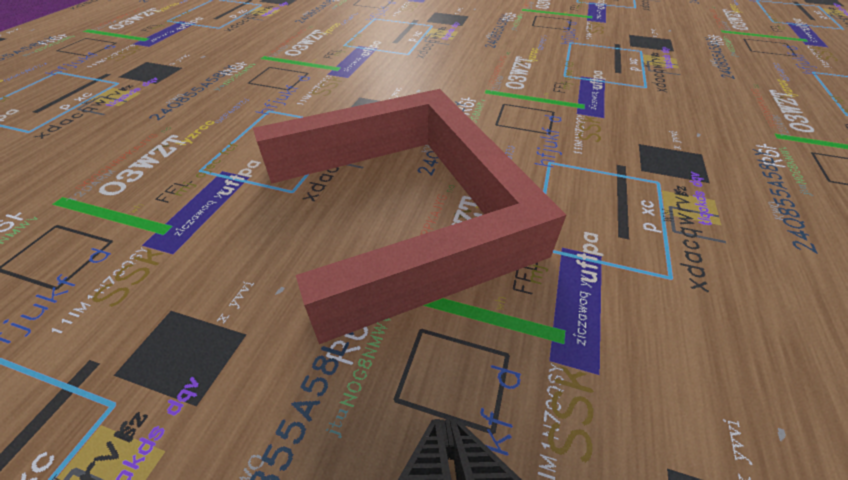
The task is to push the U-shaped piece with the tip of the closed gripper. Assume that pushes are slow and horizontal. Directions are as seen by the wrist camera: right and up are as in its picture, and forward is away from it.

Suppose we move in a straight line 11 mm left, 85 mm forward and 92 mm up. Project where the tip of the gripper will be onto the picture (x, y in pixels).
(418, 203)

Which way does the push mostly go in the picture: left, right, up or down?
up

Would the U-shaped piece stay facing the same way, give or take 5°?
Yes.
